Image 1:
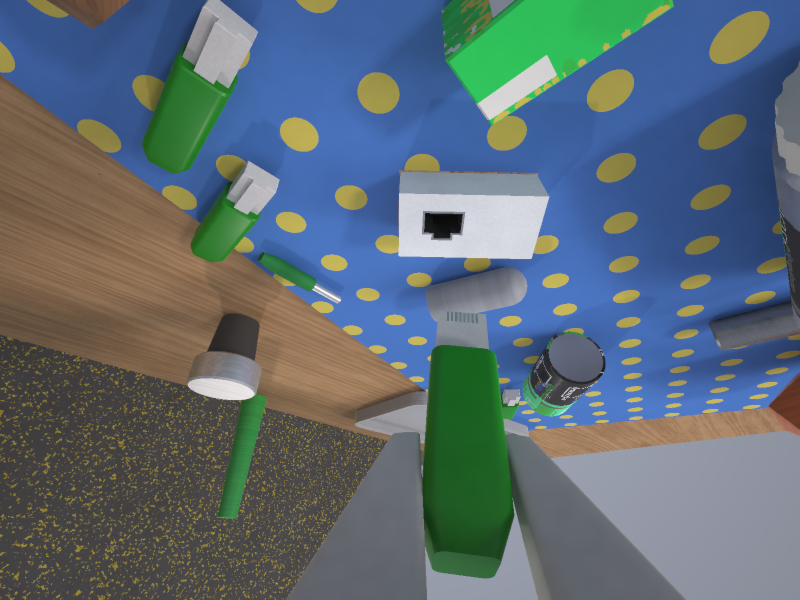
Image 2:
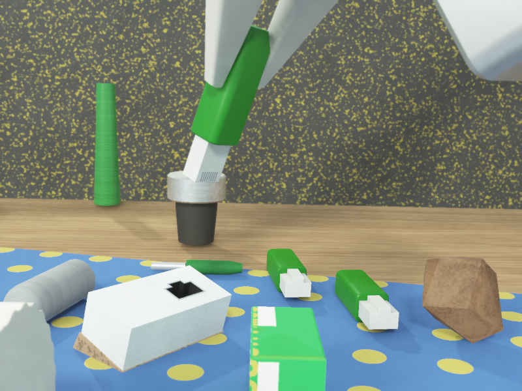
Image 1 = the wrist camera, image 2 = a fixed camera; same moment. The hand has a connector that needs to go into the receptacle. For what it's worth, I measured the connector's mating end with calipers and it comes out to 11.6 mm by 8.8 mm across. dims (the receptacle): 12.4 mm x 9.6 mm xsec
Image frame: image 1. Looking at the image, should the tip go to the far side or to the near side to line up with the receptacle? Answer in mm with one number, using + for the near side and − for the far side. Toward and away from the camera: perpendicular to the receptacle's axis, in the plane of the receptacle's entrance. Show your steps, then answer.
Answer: Image 1: tip at (460, 321), receptacle at (443, 223)
Image 2: tip at (200, 178), receptacle at (184, 290)
Let g be the gap along the axis, d the offset away from image 1's camera, and s the offset to the right in image 1
s ≈ 1.6 mm
In image 1 it looks 24.9 mm out along the axis: 0.51 g + 0.86 d - 0.01 s = 24.9
In image 2 it looks 38.4 mm out along the axis: 0.87 g + 0.25 d - 0.43 s = 38.4
Solving: g = 44.1 mm, d = 2.8 mm
Answer: 2.8

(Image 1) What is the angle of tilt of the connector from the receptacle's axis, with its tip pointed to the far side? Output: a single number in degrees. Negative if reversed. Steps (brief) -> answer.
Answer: Tip at (460, 321)
50 mm back along its center line: (464, 534)
If it were straight, that would be at (489, 542)
The difference has a component of 7.7 px to the near side
At about 2.22 px/mm, that's 7.7 / 2.22 = 3.5 mm
Its back end leans asin(3.5 / 50) = 4° that way, so its tip points to the far side
Answer: 4

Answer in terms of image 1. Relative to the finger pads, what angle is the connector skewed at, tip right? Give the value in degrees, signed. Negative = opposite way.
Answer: 5

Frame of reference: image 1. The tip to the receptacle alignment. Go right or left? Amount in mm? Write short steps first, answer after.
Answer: Tip at (460, 321), receptacle at (443, 223)
Gap along the axis ≈ 44.1 mm
Pushed straight in, it lands at (448, 230)
Its miss has a component of 4.7 px right
Scale that way ≈ 2.99 px/mm
Offset = 4.7 / 2.99 = 1.6 mm
Answer: 1.6 mm left

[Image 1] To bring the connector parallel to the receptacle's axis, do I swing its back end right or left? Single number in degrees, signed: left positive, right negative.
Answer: -4

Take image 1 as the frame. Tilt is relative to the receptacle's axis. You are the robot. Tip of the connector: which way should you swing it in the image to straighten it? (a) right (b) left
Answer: b
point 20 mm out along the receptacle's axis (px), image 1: (447, 257)
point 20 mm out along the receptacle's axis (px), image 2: (195, 242)
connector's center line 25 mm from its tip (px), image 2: (223, 110)
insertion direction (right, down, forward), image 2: [-0.24, 0.91, 0.34]
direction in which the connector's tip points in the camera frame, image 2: [-0.33, 0.89, 0.30]
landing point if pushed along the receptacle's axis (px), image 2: (175, 287)
